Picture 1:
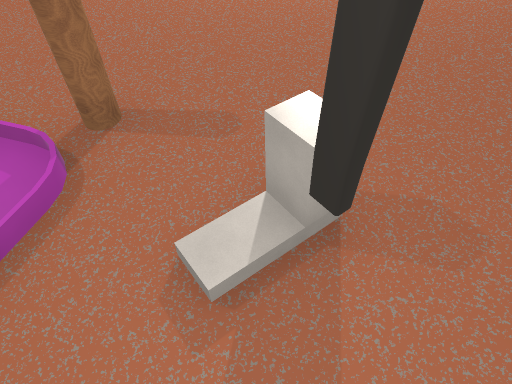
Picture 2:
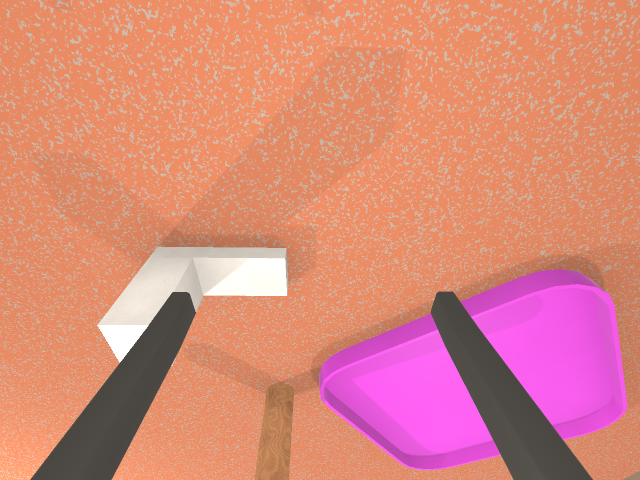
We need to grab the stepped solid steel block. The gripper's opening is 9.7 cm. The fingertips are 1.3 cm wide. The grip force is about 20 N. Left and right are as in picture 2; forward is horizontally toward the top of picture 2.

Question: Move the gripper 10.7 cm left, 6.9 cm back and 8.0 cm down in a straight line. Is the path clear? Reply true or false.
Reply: false
